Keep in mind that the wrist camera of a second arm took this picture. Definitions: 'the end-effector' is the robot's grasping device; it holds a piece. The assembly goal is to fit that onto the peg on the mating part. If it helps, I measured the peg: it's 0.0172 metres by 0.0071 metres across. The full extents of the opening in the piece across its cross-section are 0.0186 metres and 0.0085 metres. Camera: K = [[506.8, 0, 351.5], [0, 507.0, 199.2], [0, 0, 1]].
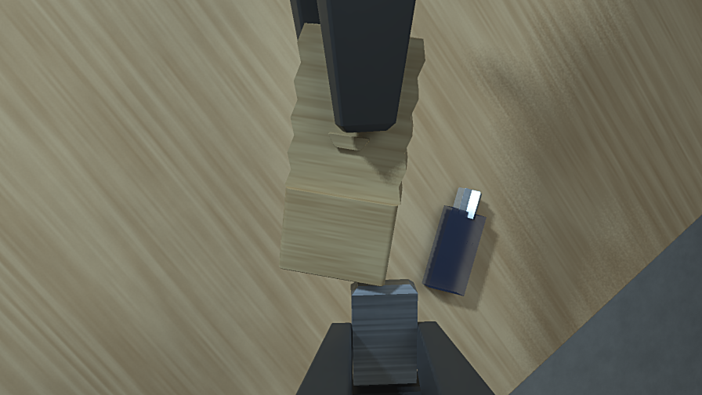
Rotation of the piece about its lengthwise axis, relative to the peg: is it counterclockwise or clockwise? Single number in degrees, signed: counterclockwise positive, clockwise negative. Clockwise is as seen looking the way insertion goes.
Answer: -9

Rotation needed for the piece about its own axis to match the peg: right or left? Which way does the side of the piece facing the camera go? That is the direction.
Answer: Right

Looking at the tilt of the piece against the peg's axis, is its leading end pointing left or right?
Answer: Left

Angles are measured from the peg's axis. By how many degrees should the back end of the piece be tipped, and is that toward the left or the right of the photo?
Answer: 9°, toward the left.

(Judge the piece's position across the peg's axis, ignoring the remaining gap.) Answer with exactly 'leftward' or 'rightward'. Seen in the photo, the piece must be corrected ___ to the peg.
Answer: rightward

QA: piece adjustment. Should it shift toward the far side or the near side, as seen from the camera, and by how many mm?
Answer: Near side, 4.3 mm

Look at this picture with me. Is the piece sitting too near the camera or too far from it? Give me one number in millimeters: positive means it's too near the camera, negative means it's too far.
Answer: -4.3 mm

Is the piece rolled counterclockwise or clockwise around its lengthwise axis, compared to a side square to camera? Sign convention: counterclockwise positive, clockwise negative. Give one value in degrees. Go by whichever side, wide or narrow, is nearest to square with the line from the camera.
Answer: -6

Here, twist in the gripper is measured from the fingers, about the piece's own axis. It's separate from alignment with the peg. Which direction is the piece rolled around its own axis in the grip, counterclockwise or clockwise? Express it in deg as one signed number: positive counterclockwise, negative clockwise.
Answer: -23

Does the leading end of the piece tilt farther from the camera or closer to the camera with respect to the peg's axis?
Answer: Farther

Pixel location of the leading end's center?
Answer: (335, 263)

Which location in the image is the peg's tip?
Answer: (383, 282)

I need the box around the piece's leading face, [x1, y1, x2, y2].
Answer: [277, 241, 388, 287]

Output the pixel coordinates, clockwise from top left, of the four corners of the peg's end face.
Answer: (357, 280), (408, 278), (410, 284), (358, 286)

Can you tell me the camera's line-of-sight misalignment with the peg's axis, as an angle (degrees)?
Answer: 66

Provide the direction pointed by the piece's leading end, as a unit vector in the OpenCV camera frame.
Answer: [-0.13, 0.94, 0.33]

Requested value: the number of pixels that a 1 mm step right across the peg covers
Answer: 3.8

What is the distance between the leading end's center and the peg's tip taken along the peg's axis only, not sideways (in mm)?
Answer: 4.0

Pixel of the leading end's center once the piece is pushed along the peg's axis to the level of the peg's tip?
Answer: (336, 276)
